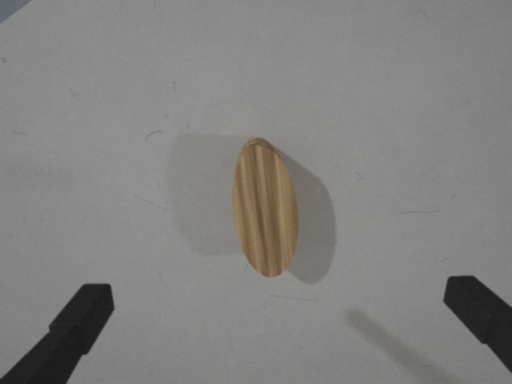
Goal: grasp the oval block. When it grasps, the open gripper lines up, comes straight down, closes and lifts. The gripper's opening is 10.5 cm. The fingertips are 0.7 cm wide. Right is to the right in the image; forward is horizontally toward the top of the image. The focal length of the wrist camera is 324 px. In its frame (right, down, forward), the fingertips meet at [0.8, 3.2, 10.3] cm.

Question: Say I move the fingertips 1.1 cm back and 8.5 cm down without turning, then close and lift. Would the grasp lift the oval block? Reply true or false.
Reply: false
